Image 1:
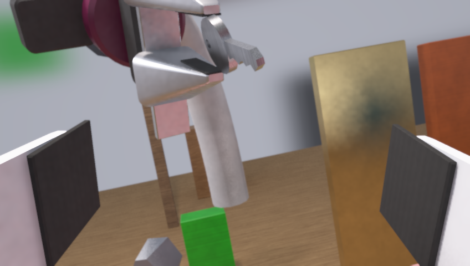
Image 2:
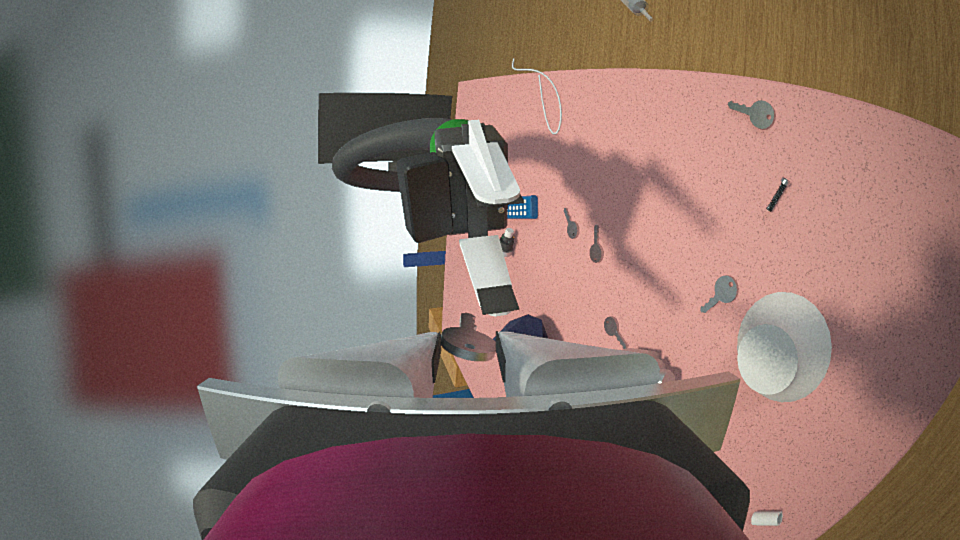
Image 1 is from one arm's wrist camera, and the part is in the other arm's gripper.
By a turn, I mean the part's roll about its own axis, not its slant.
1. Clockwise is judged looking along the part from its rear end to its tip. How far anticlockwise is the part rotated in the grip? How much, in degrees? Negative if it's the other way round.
-15
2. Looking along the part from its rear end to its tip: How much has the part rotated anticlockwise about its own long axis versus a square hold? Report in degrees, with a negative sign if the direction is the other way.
-15
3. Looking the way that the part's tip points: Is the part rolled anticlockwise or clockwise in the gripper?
clockwise
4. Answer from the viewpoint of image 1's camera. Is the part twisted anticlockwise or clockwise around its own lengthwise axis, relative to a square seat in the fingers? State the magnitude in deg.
15 degrees anticlockwise
